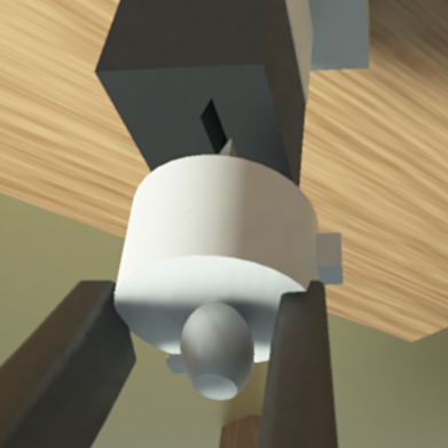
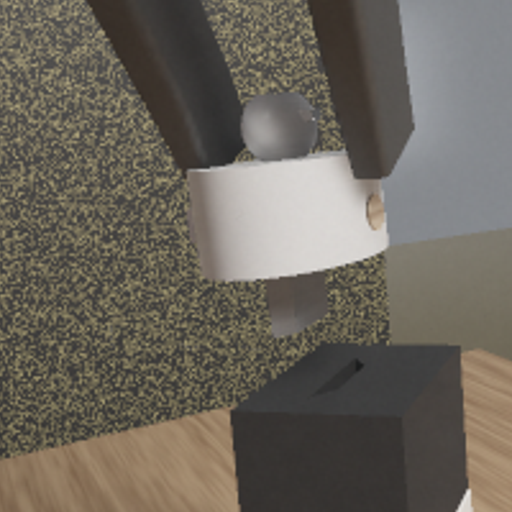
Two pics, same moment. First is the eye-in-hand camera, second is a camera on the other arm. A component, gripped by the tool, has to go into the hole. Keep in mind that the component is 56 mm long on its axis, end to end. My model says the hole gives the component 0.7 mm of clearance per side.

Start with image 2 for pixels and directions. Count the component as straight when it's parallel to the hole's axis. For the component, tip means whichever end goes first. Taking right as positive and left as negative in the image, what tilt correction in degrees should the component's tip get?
-3°
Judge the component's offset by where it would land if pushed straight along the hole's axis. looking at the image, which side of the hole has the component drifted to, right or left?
left
